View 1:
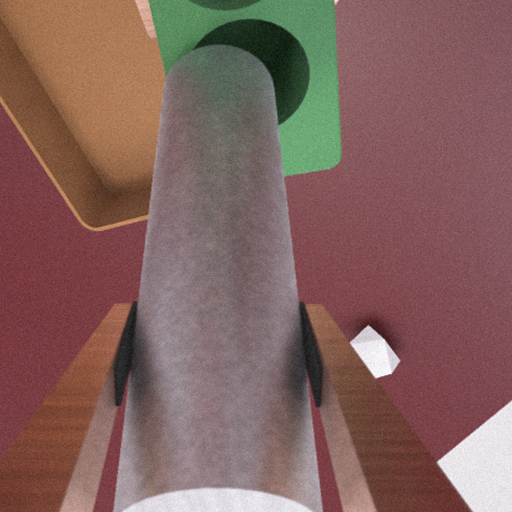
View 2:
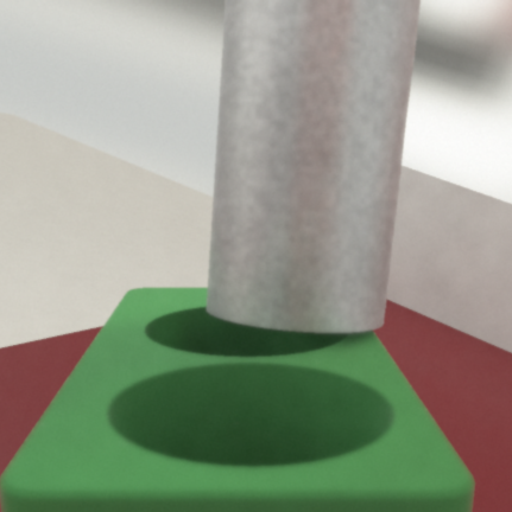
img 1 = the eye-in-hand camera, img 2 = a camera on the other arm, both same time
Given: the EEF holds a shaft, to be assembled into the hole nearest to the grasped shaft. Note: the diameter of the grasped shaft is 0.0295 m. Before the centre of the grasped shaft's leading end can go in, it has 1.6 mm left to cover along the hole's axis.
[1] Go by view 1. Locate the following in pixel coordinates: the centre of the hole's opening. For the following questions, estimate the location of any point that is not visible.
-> (246, 80)
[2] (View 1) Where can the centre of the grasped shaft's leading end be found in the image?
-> (218, 95)
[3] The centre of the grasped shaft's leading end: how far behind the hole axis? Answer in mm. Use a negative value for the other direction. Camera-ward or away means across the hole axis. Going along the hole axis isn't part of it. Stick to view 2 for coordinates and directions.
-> 2
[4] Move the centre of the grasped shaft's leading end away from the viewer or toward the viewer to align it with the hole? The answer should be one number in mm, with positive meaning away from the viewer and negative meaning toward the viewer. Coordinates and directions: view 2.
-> -2
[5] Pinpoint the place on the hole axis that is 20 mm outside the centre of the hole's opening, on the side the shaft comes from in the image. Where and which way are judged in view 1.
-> (254, 117)
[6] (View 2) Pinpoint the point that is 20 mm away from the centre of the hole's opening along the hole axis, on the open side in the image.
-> (246, 205)
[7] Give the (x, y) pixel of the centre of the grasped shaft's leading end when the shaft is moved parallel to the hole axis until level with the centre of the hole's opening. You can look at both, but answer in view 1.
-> (218, 92)
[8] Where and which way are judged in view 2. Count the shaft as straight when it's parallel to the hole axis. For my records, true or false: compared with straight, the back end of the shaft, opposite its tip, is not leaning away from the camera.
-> False
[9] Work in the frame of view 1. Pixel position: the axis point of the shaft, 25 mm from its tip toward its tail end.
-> (218, 152)
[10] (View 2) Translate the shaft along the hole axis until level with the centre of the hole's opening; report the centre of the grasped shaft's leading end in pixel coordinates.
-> (293, 324)
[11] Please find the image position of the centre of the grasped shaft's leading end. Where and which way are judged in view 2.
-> (294, 314)
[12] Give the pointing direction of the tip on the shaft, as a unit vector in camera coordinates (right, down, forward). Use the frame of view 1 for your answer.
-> [0.01, -0.69, 0.73]
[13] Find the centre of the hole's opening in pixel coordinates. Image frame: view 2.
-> (246, 327)
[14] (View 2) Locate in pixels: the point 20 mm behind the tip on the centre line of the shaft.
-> (304, 193)
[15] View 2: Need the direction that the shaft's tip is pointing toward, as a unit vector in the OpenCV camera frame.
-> [-0.07, 0.97, 0.22]
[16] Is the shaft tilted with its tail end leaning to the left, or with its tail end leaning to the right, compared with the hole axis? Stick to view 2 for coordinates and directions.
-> right
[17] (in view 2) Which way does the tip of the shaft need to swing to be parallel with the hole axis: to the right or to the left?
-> right
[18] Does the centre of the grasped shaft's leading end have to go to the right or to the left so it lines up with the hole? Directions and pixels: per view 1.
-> right
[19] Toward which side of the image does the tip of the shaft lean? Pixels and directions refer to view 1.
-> Right
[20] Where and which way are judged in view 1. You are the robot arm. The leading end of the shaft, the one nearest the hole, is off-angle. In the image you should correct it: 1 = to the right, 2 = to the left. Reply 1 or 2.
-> 2
